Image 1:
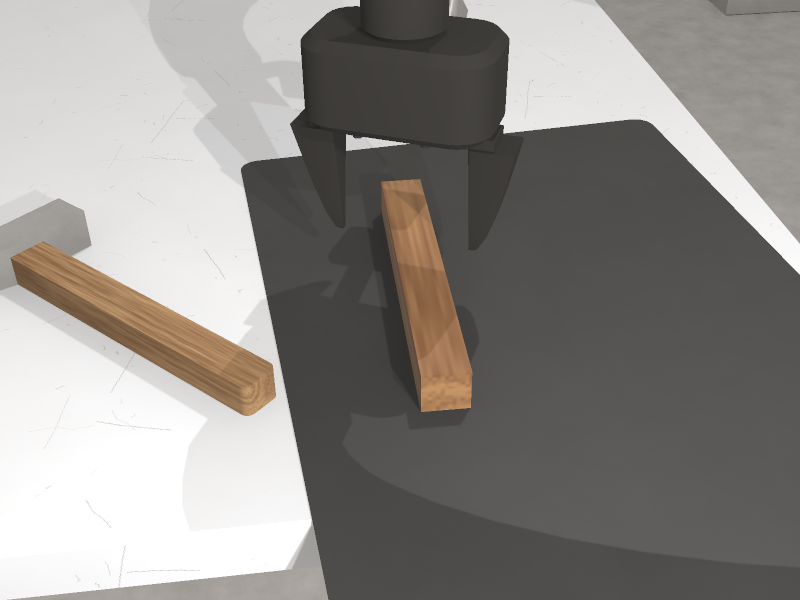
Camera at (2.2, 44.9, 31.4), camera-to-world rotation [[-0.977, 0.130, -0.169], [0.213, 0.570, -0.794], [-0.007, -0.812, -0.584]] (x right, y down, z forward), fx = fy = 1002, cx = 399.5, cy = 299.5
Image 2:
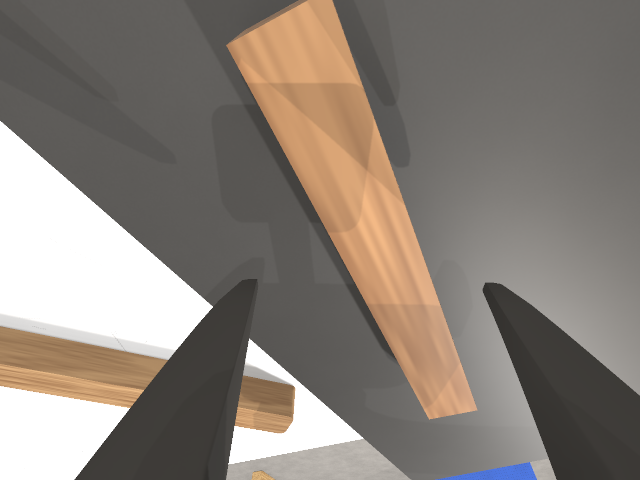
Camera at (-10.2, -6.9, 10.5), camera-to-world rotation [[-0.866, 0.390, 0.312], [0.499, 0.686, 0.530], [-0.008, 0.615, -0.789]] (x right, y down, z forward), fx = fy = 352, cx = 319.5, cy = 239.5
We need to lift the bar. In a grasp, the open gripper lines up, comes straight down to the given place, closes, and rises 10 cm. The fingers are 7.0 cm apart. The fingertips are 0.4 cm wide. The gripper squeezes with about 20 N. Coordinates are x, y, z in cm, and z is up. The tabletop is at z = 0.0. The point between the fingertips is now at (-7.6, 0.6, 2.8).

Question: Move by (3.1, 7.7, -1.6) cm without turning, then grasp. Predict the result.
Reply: A finger hits the bar on the way in.

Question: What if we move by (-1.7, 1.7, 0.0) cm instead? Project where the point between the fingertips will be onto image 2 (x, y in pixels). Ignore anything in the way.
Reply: (441, 299)

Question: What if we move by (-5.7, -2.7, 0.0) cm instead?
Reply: (556, 118)

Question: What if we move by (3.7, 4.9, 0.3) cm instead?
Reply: (340, 395)

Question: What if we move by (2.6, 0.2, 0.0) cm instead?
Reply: (302, 315)

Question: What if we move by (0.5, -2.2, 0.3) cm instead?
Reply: (322, 248)
